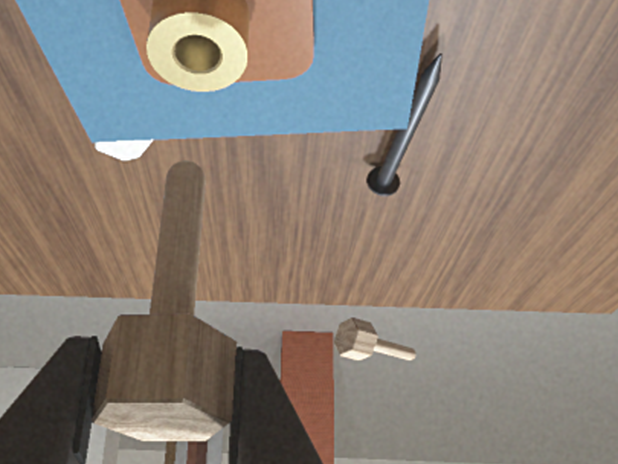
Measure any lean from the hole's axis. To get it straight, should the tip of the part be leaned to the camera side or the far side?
Lean it 5° to the camera side.
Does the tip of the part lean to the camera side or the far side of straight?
It leans to the far side, by 5°.
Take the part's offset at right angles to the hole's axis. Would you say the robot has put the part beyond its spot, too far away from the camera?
No
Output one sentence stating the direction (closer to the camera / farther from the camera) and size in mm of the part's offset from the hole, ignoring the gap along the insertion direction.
The part is 0.9 mm closer to the camera.
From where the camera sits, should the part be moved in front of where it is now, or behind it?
behind
